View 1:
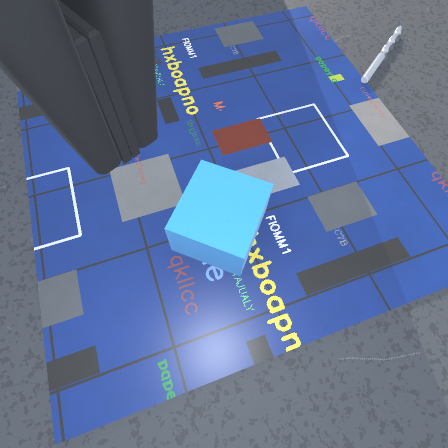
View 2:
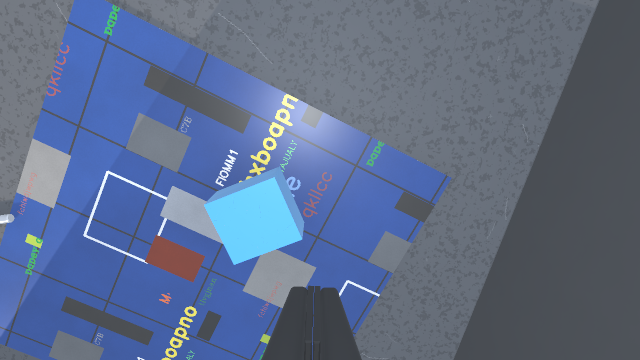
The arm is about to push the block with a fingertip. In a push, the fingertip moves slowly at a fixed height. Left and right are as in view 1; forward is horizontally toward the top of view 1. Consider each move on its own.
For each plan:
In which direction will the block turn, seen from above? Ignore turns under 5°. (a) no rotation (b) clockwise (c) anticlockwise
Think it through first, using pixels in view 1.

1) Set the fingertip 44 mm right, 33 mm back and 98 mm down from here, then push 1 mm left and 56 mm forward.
Center of mass: [220, 218]
Path: [250, 327] to [246, 225]
Looking along the push, its line passes 15 mm right of the center of mass.
Pushing on the right turns it counterclockwise.
Answer: c

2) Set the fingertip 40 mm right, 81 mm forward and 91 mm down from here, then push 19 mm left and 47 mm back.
Center of mass: [220, 218]
Path: [237, 140] to [206, 204]
Looking along the push, its line passes 11 mm right of the center of mass.
Pushing on the right turns it counterclockwise.
Answer: c

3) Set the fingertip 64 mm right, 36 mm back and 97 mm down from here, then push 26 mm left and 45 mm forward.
Center of mass: [220, 218]
Path: [290, 334] to [235, 248]
The line of the push goes through the center of mass.
The fingertip meets that side 38° from head-on, so it slides along it, and the force ends up left of the center of mass.
That turns it clockwise.
Answer: b

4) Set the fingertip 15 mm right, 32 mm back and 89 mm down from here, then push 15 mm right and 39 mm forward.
Center of mass: [220, 218]
Path: [190, 321] to [222, 246]
Looking along the push, its line passes 7 mm right of the center of mass.
Pushing on the right turns it counterclockwise.
Answer: c

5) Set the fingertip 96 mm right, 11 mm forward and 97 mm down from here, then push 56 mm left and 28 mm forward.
Center of mass: [220, 218]
Path: [340, 246] to [238, 201]
Looking along the push, its line passes 19 mm right of the center of mass.
Pushing on the right turns it counterclockwise.
Answer: c
